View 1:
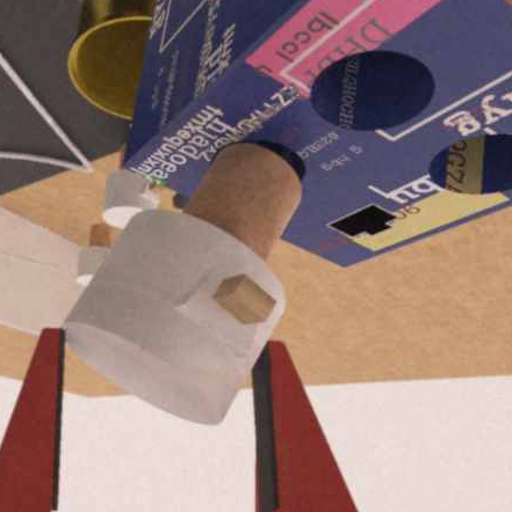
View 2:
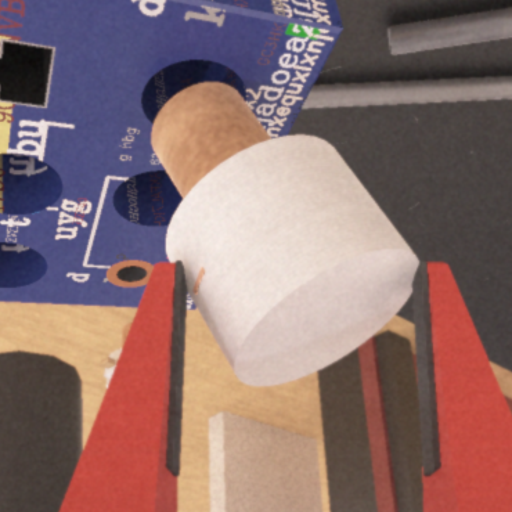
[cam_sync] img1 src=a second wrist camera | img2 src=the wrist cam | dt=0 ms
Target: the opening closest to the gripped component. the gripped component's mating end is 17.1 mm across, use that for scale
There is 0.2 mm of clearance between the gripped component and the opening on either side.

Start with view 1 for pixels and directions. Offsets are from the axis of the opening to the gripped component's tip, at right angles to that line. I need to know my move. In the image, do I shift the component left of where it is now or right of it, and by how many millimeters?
Left of it, 0.6 mm

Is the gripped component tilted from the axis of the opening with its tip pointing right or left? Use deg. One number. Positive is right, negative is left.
+19.7

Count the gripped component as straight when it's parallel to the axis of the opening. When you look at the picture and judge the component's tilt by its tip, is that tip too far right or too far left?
The tip is too far right.

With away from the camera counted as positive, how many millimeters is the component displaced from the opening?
-1.9 mm

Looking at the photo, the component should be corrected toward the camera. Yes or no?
No

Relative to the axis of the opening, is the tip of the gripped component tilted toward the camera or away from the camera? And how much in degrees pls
away, 4.3°

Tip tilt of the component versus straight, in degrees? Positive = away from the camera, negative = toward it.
+4.3°

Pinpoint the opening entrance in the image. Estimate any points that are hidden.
(257, 168)

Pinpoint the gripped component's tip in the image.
(259, 177)

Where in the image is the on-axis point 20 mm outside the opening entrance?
(242, 268)

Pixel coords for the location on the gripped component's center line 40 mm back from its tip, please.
(150, 359)

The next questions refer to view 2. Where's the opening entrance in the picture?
(194, 100)

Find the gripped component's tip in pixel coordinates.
(196, 122)

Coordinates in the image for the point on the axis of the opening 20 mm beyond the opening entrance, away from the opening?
(208, 196)

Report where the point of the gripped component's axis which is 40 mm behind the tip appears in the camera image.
(317, 304)

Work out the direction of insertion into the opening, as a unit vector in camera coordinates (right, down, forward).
[-0.15, -0.88, 0.45]

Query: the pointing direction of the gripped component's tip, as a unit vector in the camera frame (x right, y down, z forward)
[-0.48, -0.78, 0.41]

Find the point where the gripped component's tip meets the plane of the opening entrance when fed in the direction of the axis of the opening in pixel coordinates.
(194, 109)

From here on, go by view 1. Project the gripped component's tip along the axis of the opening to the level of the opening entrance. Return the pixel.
(261, 163)
